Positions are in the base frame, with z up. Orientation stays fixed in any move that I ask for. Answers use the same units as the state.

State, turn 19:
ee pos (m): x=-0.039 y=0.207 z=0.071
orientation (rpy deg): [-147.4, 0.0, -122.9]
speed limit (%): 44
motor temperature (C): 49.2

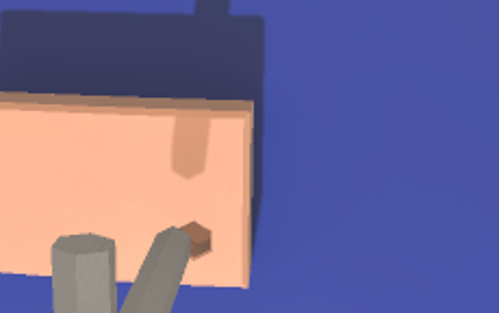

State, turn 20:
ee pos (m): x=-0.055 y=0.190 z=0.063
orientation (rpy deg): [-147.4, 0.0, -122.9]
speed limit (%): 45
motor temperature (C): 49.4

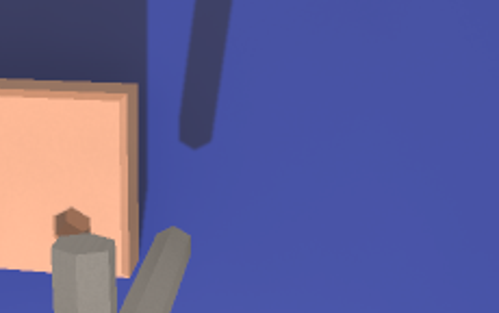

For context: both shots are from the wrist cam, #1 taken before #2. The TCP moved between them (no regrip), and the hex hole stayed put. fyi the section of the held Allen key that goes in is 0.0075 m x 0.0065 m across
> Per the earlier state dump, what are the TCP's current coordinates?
x=-0.055 y=0.190 z=0.063
